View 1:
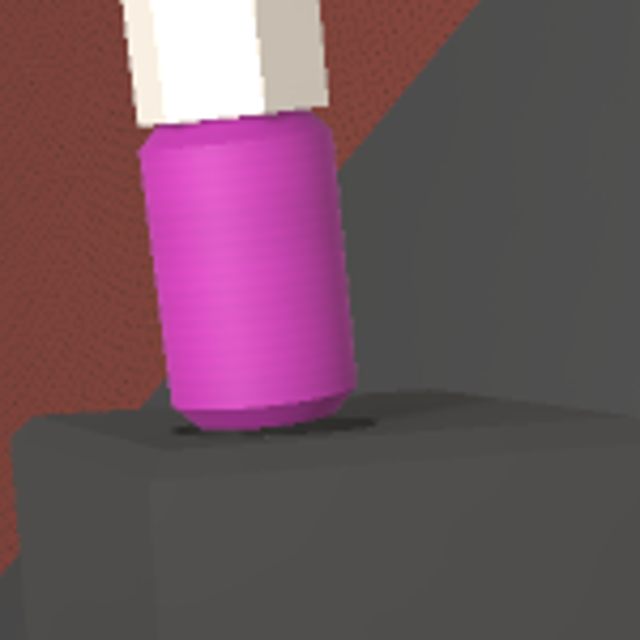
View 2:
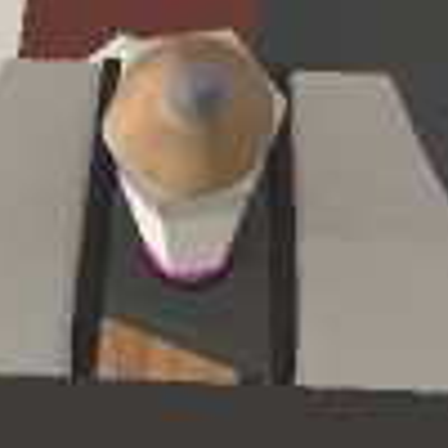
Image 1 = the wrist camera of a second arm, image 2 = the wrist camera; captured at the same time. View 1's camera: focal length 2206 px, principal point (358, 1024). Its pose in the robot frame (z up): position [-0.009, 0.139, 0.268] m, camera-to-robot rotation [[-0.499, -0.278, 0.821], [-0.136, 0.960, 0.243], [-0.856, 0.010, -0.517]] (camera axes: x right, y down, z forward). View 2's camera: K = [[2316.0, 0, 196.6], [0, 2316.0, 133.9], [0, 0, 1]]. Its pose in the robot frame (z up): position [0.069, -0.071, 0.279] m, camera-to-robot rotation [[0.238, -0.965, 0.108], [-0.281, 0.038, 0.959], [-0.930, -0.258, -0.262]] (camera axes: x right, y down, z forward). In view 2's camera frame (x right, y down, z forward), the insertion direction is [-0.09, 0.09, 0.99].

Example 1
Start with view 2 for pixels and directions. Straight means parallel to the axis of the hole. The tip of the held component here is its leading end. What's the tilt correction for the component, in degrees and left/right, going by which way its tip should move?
4.9° left

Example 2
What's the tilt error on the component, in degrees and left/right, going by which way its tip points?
4.9° right

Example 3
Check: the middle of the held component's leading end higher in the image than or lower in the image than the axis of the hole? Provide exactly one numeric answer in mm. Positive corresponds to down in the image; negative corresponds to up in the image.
0
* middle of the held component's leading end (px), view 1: (267, 417)
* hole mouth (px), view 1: (275, 426)
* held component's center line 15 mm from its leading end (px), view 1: (226, 56)
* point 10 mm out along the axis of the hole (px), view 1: (263, 190)
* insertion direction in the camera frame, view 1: [0.04, 0.94, 0.34]
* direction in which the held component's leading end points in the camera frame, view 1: [0.10, 0.91, 0.39]
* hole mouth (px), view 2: (190, 240)
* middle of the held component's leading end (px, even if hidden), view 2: (189, 236)
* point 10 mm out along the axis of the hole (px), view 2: (200, 235)
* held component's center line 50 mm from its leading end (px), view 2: (190, 203)
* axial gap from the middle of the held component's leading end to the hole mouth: 0 mm
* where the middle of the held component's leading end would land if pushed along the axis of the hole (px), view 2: (188, 236)
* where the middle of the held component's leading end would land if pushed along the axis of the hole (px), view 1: (267, 426)

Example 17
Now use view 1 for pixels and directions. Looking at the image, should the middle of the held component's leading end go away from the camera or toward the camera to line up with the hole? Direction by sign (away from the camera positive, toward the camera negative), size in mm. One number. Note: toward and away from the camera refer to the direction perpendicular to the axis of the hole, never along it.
0
